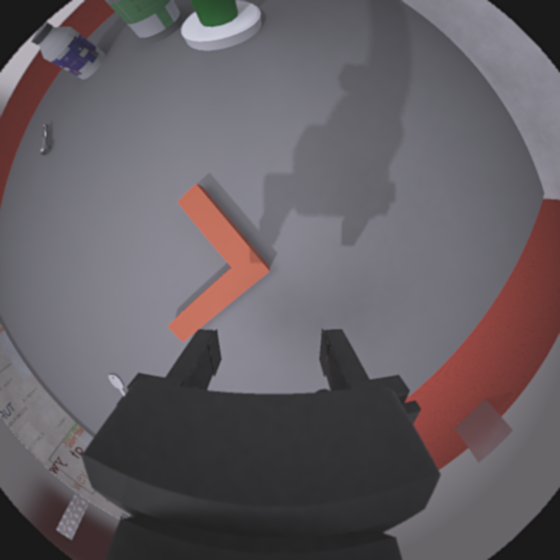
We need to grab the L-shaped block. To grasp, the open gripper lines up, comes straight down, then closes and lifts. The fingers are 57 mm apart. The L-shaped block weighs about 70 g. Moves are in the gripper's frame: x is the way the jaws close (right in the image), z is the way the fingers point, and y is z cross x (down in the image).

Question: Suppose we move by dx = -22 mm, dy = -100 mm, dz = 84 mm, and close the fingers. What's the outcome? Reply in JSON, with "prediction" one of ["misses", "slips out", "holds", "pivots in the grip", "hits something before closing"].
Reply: {"prediction": "hits something before closing"}

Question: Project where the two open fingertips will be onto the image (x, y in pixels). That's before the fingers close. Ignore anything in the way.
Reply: (214, 186) and (279, 183)

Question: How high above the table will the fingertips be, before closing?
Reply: 2 mm

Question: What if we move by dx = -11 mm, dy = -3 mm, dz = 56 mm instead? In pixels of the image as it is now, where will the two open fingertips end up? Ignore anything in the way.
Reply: (223, 304) and (294, 304)

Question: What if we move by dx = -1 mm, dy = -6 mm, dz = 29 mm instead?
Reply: (228, 315) and (312, 314)
